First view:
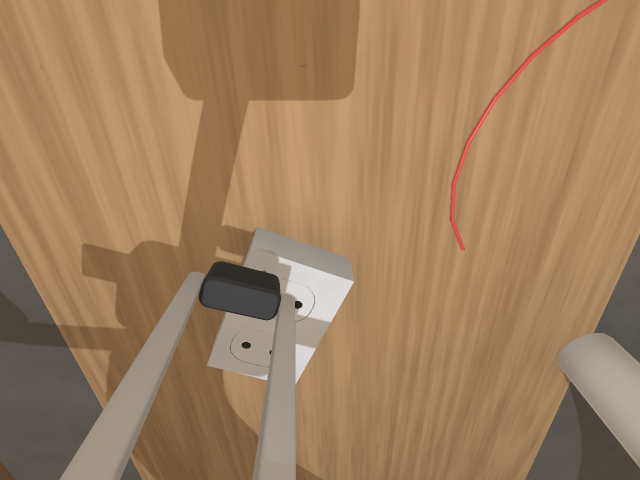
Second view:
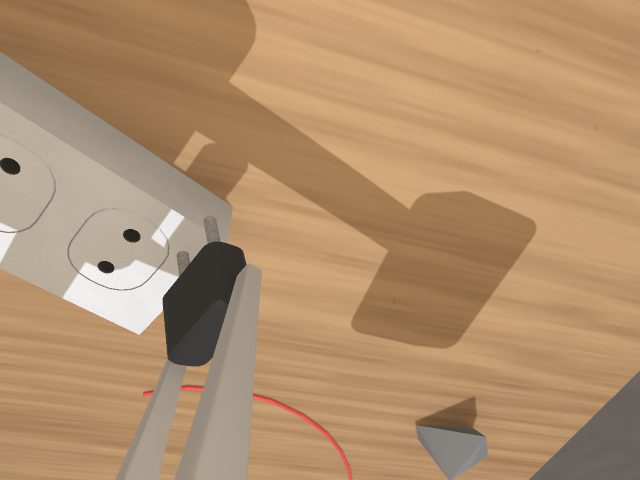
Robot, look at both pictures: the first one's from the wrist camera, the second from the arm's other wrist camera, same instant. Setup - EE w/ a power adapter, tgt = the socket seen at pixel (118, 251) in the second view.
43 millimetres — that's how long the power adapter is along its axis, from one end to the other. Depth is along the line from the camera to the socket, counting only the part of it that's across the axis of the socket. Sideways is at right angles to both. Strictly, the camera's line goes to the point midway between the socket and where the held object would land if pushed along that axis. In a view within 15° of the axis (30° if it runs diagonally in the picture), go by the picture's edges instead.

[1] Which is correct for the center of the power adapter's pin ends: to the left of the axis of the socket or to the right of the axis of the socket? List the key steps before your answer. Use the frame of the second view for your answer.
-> Tip at [195, 237], socket at [118, 251]
Gap along the axis ≈ 4.4 mm
Pushed straight in, it lands at [197, 230]
Its miss has a component of 67.2 px to the right
Scale that way ≈ 2.86 px/mm
Offset = 67.2 / 2.86 = 23.5 mm
Final answer: Right
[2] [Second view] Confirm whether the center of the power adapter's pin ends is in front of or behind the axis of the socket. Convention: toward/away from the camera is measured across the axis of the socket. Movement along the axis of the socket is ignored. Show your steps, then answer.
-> The second view: tip at [195, 237], socket at [118, 251]
The first view: tip at [246, 269], socket at [282, 300]
Let g be the gap along the axis, d the offset away from the second view's camera, and s the offset to the right in the second view
s ≈ 23.5 mm
In the second view it looks -14.4 mm out along the axis: 0.66 g + 0.75 d - 0.07 s = -14.4
In the first view it looks -21.3 mm across the axis (right is positive): 1.0 d - 0.02 s = -21.3
Solving: g = 4.3 mm, d = -20.8 mm
Final answer: In front
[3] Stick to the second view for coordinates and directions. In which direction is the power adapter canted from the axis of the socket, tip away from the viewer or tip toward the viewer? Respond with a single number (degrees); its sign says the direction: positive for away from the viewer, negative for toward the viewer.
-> -5
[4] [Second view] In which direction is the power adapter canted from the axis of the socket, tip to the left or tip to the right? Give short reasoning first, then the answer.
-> Tip at [195, 237]
30 mm back along its center line: [206, 303]
If it were straight, that would be at [181, 293]
The difference has a component of 27.7 px to the right
At about 3.25 px/mm, that's 27.7 / 3.25 = 8.5 mm
Its rear end leans asin(8.5 / 30) = 16° that way, so its tip points to the left
Final answer: Left
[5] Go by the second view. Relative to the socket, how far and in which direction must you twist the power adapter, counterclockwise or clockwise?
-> Twist it 4° clockwise.
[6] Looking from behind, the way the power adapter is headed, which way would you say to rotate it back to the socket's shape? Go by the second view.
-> Clockwise.
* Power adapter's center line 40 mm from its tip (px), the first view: [240, 297]
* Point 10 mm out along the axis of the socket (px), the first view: [281, 311]
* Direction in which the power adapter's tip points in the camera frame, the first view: [-0.15, -0.22, 0.96]
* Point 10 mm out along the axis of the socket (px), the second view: [111, 269]
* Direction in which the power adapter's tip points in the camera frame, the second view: [-0.29, -0.71, 0.64]
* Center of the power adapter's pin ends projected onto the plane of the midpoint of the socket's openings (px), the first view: [248, 265]
